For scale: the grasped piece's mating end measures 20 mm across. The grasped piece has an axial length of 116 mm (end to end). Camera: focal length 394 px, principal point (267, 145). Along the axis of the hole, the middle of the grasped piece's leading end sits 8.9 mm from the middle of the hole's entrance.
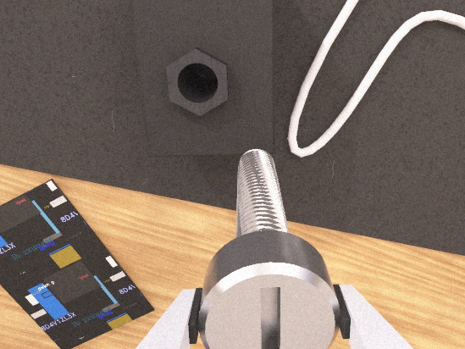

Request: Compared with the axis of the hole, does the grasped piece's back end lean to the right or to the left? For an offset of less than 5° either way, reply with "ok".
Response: ok

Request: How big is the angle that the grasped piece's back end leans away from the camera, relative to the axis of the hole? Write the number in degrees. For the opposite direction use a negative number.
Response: -1

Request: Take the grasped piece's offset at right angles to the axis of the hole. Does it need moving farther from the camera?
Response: No.

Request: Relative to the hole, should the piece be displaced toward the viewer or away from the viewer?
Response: Toward the viewer
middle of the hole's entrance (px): (197, 83)
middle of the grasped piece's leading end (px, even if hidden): (256, 165)
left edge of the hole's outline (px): (177, 80)
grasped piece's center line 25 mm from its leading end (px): (257, 184)
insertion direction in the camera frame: [-0.06, -0.34, 0.94]
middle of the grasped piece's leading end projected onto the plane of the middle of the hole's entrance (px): (255, 159)
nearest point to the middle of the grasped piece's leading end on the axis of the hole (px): (195, 86)
